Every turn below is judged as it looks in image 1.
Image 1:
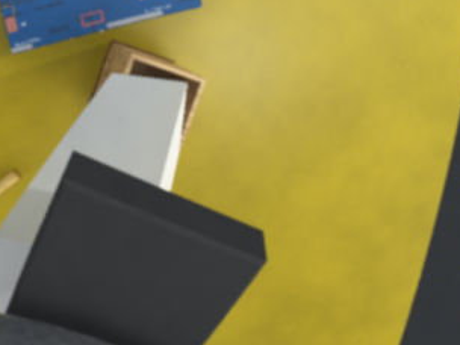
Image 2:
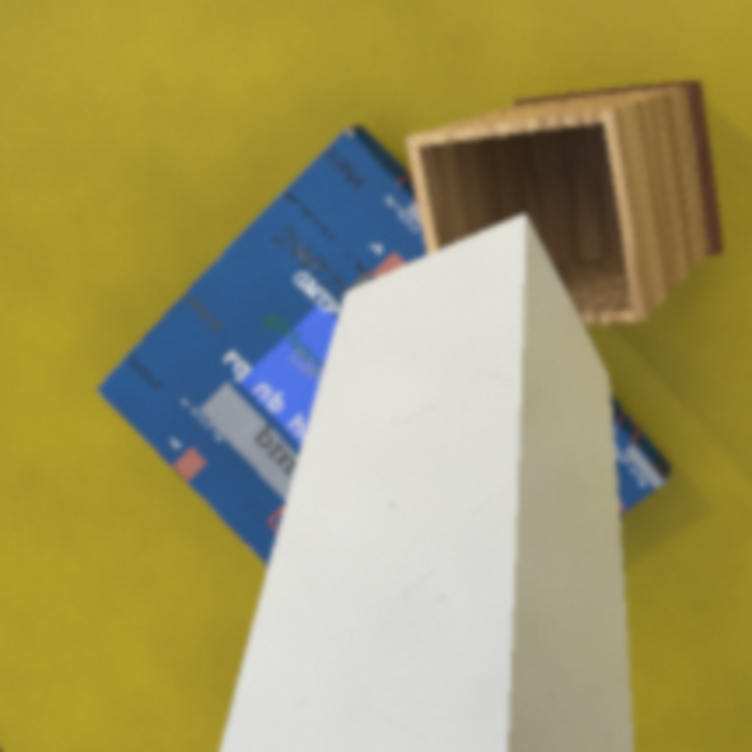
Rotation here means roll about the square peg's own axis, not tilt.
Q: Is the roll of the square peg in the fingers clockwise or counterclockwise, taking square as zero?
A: counterclockwise

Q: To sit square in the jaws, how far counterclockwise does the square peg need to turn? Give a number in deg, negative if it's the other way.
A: -20
